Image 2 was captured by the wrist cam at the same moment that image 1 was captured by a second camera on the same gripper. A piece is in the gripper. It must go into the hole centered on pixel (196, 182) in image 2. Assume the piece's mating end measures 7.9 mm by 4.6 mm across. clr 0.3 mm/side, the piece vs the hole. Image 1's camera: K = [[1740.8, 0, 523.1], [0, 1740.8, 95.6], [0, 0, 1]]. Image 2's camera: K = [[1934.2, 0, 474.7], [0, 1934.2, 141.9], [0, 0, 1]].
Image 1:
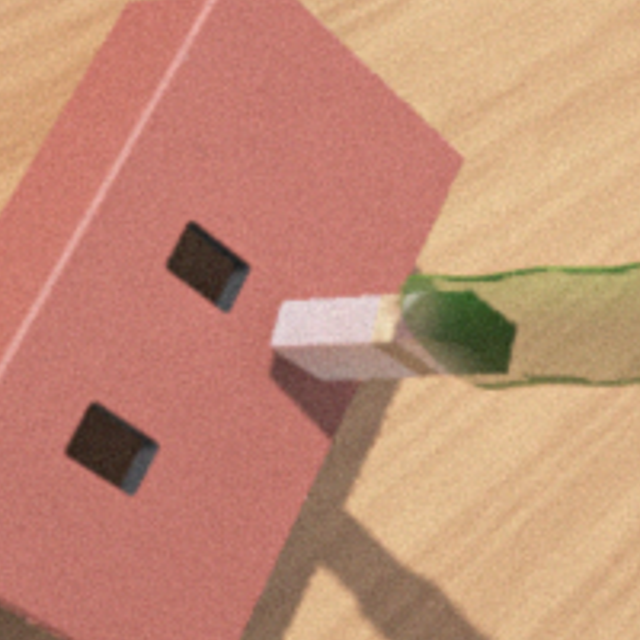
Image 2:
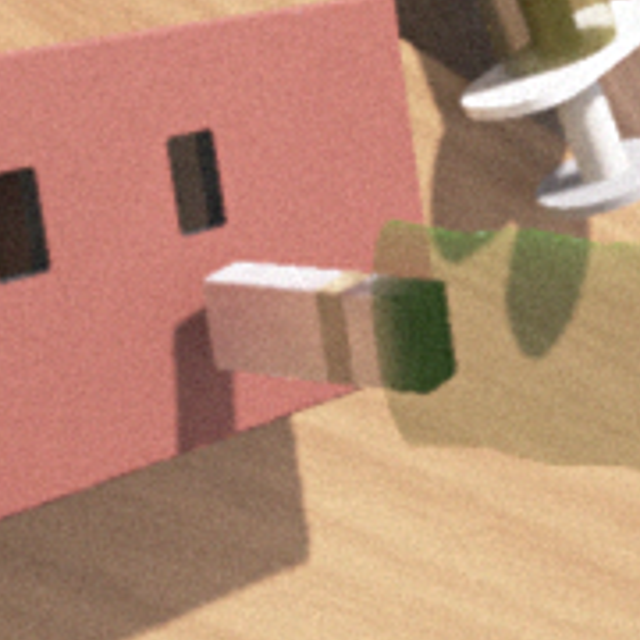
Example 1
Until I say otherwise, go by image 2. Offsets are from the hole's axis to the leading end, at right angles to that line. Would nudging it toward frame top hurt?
No

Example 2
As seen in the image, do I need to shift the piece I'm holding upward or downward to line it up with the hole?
upward

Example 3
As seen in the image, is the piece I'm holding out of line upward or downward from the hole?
downward

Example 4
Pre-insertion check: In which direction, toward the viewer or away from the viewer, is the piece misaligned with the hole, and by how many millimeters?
Away from the viewer, 1.2 mm

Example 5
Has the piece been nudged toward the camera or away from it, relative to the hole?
Away from it

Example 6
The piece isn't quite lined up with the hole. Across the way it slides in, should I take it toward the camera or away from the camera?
toward

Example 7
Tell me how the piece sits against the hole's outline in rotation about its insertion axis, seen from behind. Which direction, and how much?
Counterclockwise, 6 degrees

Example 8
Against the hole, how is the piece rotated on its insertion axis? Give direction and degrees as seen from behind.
Anticlockwise 6°

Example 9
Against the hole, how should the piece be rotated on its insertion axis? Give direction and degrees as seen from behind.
Clockwise 6°

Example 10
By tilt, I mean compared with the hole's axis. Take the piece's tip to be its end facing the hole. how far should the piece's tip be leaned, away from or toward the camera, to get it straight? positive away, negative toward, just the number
+10°

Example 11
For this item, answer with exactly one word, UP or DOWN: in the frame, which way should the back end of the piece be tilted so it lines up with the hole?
UP

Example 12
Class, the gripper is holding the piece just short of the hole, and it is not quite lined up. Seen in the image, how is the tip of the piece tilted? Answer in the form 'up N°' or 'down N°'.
up 3°

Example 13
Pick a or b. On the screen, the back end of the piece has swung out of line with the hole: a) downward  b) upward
a
